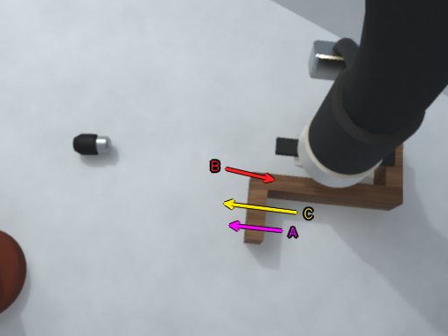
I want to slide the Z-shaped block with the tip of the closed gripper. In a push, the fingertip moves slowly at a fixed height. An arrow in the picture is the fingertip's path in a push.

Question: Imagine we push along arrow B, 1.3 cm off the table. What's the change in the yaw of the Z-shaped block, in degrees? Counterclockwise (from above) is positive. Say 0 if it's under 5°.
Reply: 0

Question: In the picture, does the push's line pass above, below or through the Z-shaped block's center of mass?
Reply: Through it

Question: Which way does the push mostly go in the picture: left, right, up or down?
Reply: right
